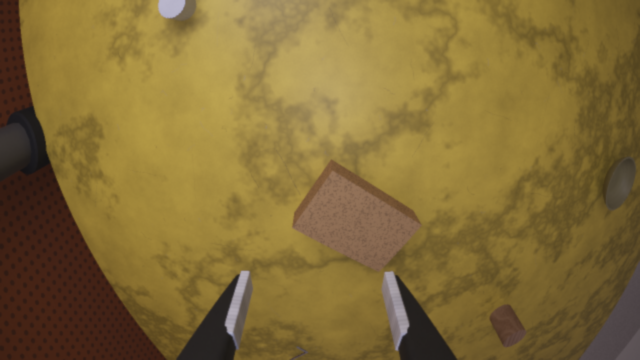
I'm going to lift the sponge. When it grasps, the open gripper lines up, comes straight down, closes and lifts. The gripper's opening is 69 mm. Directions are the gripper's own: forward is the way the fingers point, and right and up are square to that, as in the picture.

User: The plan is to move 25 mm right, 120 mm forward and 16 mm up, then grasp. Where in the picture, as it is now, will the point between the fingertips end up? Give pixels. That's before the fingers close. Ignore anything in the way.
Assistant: (347, 168)

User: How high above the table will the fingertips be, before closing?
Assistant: 27 mm

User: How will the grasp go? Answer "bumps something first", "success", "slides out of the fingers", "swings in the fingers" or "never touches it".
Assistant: slides out of the fingers

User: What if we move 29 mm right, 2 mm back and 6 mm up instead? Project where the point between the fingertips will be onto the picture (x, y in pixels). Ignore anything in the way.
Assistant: (374, 275)

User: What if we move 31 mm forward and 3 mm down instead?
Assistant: (317, 249)

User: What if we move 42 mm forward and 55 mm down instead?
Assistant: (317, 296)

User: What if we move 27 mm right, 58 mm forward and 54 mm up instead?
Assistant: (361, 148)
